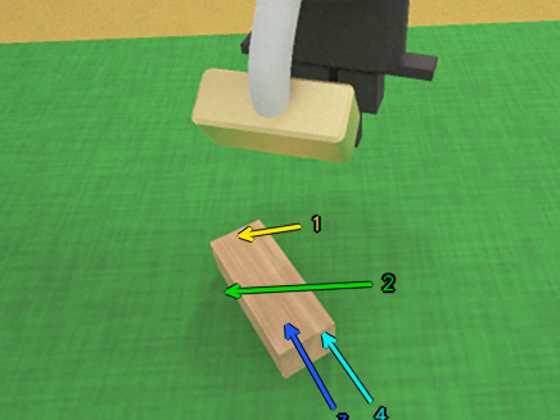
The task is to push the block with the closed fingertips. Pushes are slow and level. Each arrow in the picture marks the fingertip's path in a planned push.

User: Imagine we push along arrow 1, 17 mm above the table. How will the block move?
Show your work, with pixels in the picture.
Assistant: The push goes from [299, 226] to [240, 235].
In the picture, it goes mostly left.
The center of mass is at [271, 293]. Projected to the push's height, it's at [270, 288].
The push's line passes above the center of mass.
Pushing left, above the center of mass, turns it counterclockwise.
Answer: It slides, and turns counterclockwise by about 20° (seen from above).
